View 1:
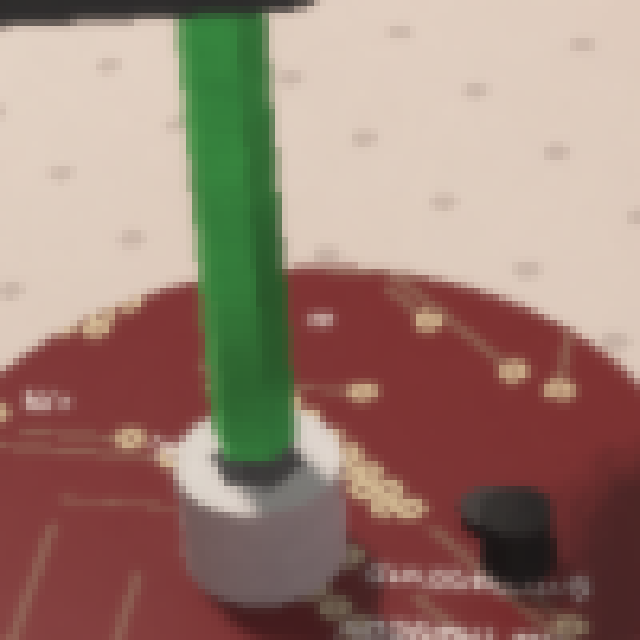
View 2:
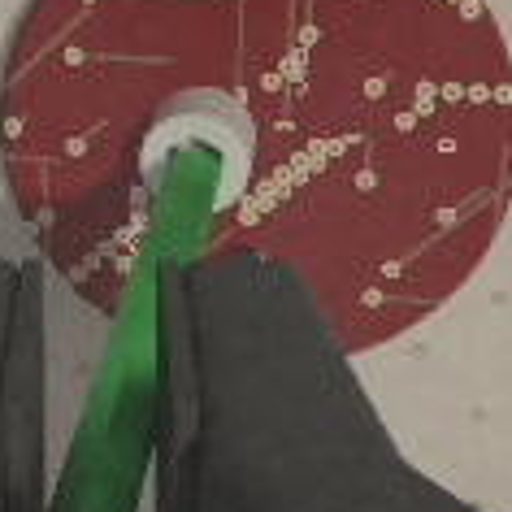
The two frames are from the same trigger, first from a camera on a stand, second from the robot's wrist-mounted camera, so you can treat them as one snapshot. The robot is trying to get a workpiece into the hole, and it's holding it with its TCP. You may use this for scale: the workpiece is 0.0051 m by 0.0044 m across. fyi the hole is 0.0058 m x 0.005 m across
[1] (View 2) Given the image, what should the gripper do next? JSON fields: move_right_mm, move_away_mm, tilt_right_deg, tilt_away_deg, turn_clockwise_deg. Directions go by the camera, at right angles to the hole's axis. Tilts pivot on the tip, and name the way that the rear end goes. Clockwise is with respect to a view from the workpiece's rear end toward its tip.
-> {"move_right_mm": -0.1, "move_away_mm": 0.1, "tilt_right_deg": 0, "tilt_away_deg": 0, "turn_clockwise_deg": 0}

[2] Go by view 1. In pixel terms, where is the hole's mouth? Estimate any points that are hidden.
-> [257, 459]

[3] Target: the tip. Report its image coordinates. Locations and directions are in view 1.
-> [255, 439]

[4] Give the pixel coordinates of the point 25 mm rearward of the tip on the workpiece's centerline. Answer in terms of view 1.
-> [226, 86]

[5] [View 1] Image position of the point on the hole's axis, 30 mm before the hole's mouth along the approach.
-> [222, 32]

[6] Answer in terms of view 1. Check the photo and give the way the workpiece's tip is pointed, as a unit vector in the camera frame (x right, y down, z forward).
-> [0.06, 0.78, 0.62]

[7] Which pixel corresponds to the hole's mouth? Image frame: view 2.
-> [194, 165]

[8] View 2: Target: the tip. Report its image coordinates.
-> [194, 170]

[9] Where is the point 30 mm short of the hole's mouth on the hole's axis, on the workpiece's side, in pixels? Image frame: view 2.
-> [143, 334]

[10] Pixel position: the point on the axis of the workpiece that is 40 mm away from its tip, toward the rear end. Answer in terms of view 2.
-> [118, 424]

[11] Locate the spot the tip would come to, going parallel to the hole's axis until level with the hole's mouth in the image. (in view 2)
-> [196, 164]

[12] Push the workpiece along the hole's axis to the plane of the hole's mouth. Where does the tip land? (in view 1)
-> [257, 457]
